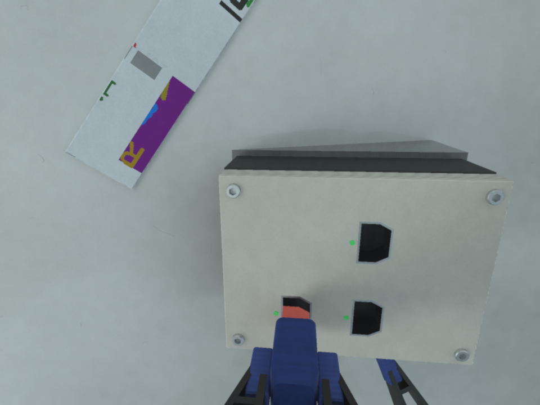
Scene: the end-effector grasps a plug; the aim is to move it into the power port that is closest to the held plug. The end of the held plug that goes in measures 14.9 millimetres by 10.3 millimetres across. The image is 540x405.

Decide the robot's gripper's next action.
It's lined up and straight, so guide it straight in.
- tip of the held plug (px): (295, 322)
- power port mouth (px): (296, 314)
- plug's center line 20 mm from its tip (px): (294, 359)
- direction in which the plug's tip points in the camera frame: [0.11, -0.30, 0.95]
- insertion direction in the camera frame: [0.11, -0.30, 0.95]
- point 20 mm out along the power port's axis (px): (295, 348)
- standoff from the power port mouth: 6 mm
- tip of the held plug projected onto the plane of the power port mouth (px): (295, 313)
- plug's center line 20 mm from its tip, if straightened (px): (294, 359)
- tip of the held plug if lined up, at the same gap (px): (295, 323)
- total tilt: 0 degrees
